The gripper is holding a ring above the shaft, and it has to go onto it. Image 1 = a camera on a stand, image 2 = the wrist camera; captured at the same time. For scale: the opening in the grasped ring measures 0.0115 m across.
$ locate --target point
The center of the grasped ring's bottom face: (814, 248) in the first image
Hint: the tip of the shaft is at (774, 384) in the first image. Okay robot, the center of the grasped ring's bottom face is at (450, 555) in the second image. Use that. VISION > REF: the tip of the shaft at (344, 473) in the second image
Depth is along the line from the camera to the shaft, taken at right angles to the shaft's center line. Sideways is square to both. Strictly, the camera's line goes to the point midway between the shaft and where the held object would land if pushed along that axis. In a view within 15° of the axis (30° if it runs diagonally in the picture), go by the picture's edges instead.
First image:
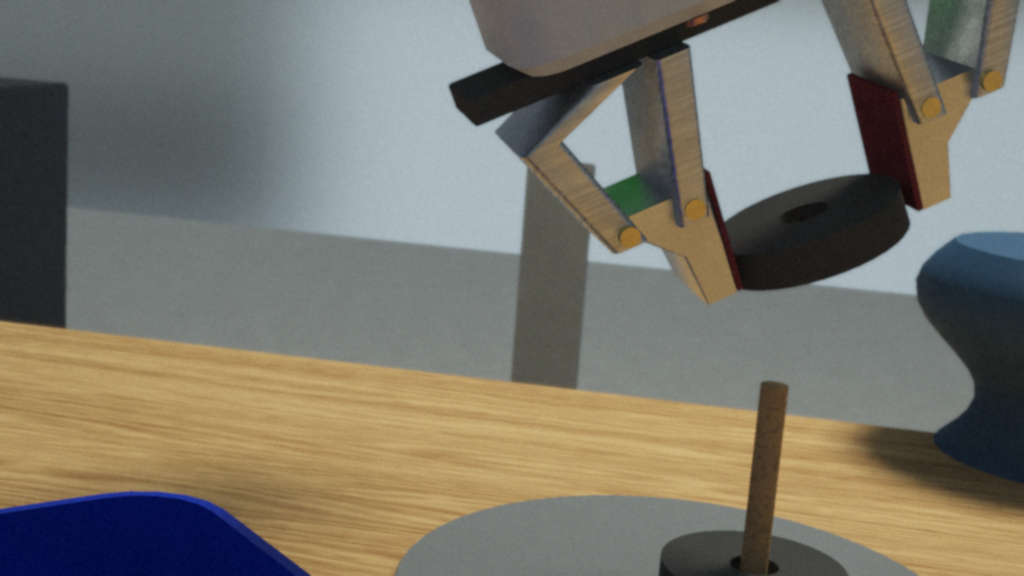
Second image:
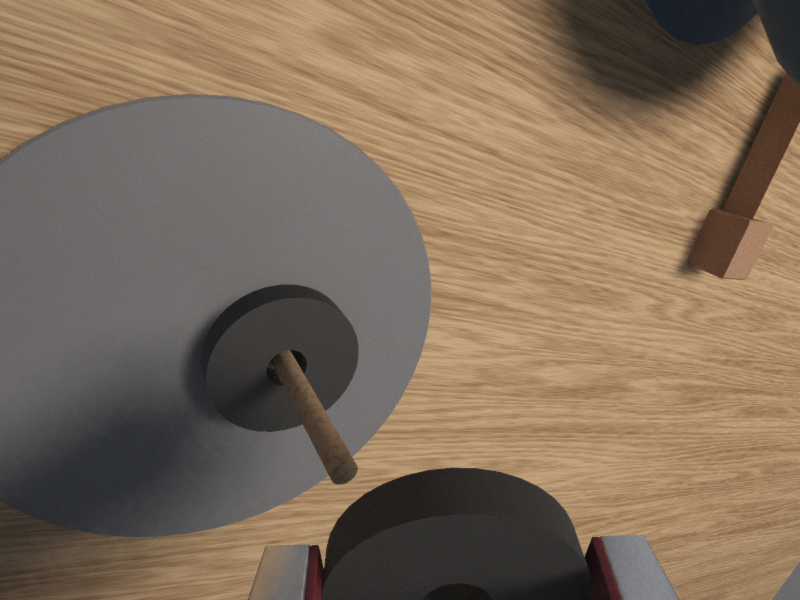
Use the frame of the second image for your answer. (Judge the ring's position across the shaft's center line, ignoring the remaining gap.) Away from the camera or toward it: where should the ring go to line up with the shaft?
Away from it
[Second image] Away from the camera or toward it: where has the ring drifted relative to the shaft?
Toward it
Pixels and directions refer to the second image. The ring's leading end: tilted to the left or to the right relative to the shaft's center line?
Right
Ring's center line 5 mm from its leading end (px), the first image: (808, 228)
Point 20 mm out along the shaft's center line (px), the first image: (784, 298)
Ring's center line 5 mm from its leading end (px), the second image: (453, 582)
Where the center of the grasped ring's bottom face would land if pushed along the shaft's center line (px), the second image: (377, 444)
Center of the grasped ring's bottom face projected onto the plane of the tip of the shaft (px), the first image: (799, 379)
